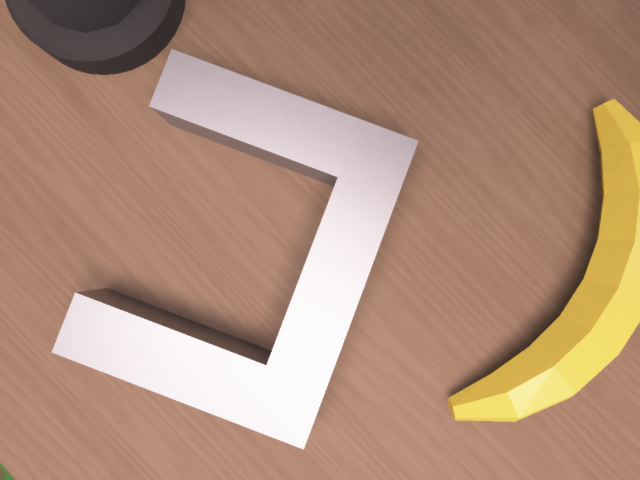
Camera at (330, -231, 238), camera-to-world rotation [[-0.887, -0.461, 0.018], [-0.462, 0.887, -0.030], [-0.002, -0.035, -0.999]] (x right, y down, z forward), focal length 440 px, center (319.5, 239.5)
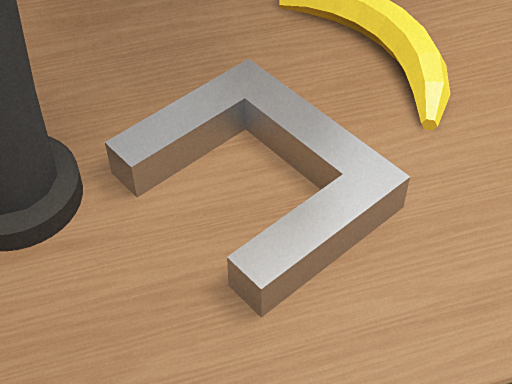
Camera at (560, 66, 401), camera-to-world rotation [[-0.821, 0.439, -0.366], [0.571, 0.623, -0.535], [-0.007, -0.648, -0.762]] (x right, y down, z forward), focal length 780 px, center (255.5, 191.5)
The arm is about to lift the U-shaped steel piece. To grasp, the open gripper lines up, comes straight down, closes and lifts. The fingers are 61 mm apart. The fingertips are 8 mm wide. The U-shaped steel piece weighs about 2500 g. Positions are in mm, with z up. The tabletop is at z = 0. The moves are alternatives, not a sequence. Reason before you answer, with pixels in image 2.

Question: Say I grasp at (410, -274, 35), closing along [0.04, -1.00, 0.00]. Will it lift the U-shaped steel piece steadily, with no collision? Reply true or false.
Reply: Open fingertips: (127, 104) and (176, 156)
Their height above the table: 35 mm
Way in: clear.
Between the pads: nothing. They close 4 mm short of it.
Answer: false

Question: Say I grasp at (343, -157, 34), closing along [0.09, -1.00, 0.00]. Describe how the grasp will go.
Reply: Open fingertips: (308, 168) and (378, 226)
Their height above the table: 34 mm
Way in: clear.
Between the pads: nothing. They close 4 mm short of it.
Answer: The fingers miss it, and close on air.
